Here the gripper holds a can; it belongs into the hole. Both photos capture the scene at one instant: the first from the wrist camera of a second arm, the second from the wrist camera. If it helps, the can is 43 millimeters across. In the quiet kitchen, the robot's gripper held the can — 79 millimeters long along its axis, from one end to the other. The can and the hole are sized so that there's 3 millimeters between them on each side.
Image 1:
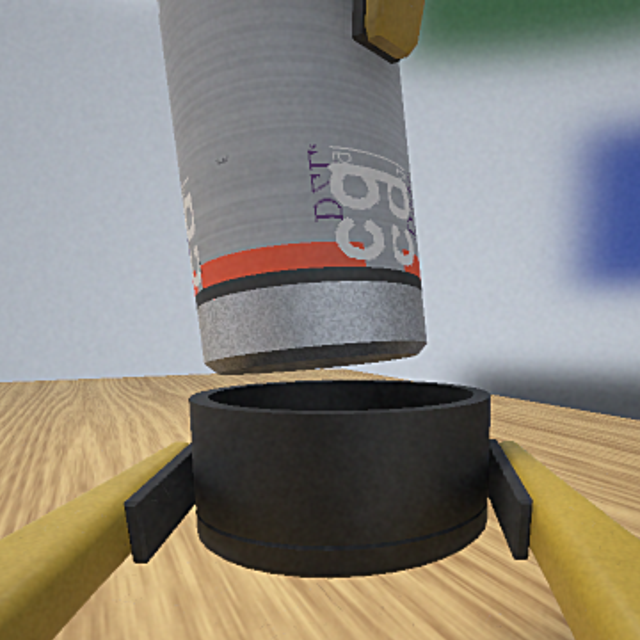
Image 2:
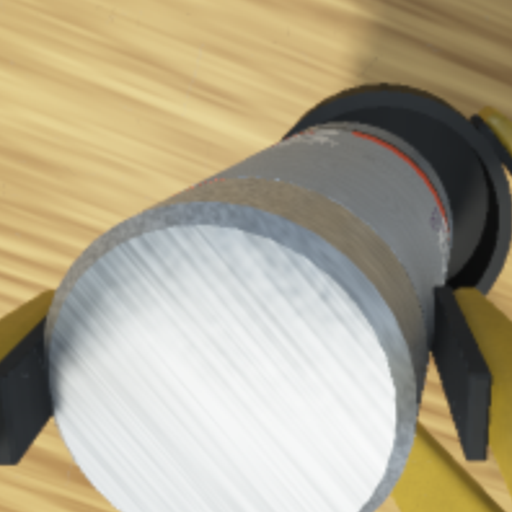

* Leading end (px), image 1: (320, 364)
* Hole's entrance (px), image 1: (344, 392)
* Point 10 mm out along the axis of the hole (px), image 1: (344, 339)
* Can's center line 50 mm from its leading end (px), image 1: (290, 104)
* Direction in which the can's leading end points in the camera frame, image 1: [0.10, 0.99, 0.07]
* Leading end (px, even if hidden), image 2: (347, 226)
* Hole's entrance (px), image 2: (382, 223)
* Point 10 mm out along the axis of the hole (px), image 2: (382, 236)
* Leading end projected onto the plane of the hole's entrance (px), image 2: (348, 220)
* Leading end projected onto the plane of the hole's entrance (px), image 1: (321, 389)
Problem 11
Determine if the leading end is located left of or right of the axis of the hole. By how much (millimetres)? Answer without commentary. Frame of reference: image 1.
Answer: Left, 5 mm
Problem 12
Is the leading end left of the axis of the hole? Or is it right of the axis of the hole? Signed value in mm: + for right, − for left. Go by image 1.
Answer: -5
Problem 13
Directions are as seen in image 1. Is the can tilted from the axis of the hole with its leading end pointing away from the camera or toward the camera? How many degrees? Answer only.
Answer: Toward, 6.0°
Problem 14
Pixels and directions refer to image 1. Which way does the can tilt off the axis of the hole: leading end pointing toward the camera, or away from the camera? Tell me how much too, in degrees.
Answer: Toward, 6.0°
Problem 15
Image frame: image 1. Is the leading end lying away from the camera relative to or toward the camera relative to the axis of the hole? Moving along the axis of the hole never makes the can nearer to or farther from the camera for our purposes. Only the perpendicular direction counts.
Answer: Away
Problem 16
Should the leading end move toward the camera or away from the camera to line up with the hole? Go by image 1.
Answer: Toward
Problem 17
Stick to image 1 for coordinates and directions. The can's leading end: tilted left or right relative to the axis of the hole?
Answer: Right
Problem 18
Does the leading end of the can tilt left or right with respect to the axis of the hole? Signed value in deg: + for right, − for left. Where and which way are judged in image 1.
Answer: 5.3
